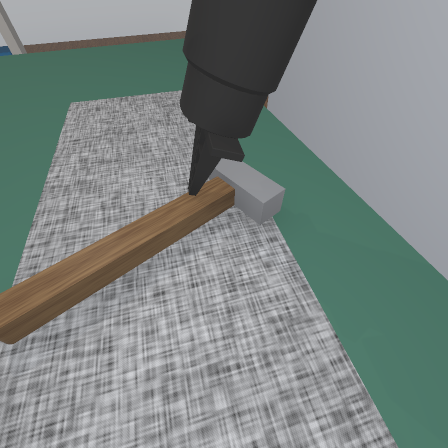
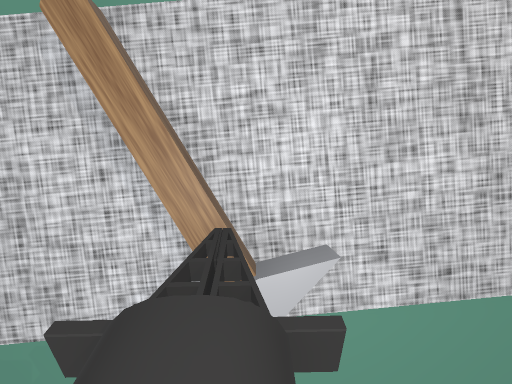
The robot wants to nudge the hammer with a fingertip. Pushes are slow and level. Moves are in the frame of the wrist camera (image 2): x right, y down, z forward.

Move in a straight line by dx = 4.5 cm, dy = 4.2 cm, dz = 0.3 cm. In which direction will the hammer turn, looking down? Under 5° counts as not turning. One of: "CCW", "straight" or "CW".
CW

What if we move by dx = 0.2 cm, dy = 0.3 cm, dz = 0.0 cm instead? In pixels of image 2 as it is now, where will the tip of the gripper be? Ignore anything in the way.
[225, 237]
